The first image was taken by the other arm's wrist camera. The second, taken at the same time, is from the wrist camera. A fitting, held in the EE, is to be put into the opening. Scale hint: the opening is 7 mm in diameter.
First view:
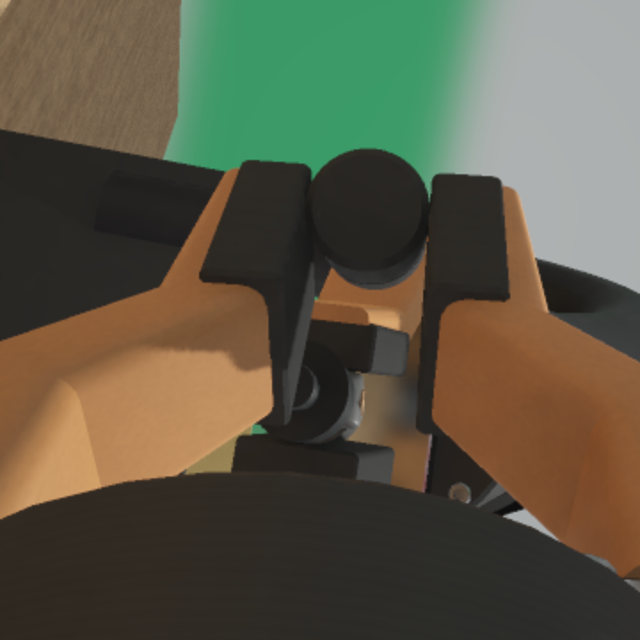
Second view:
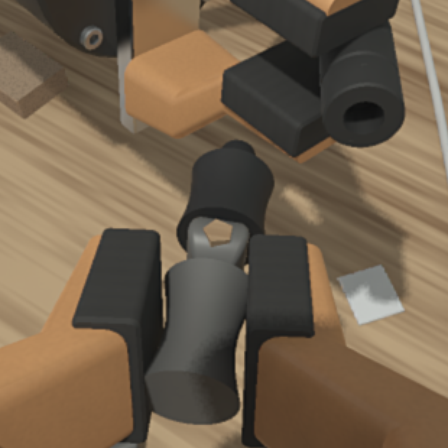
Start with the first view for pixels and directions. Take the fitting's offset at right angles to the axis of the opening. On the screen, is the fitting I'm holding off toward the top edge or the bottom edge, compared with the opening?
bottom
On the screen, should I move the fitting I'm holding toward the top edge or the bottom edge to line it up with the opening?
top
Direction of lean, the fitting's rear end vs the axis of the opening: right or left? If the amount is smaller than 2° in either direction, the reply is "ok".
ok
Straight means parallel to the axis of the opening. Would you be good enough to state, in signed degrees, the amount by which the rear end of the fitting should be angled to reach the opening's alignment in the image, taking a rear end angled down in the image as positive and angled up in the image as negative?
-6°
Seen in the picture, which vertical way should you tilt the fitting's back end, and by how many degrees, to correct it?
Up, 6°
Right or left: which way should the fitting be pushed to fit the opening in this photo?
It should be pushed to the right.
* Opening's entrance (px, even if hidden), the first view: (375, 239)
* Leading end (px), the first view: (291, 385)
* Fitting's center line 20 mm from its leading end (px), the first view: (308, 396)
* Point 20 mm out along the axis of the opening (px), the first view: (380, 257)
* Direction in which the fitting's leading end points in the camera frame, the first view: [0.03, -0.27, -0.96]
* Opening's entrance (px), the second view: (363, 118)
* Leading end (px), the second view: (238, 152)
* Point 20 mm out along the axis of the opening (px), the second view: (373, 205)
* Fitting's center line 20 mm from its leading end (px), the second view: (221, 236)
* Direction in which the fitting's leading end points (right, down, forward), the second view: [0.12, -0.76, 0.64]
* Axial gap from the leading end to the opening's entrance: 0.8 mm
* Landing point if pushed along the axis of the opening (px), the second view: (238, 149)
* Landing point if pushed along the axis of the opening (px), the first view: (291, 385)
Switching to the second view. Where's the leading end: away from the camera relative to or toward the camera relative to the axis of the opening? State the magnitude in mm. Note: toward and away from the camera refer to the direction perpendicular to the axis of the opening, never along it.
6.1 mm away
